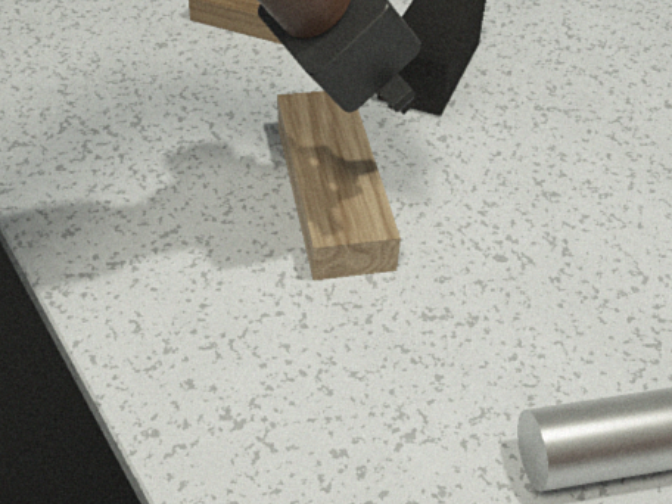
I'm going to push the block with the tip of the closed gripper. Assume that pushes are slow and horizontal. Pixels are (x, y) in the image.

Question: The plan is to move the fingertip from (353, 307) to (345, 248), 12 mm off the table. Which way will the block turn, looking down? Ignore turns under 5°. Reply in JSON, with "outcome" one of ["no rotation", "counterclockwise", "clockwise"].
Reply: {"outcome": "no rotation"}
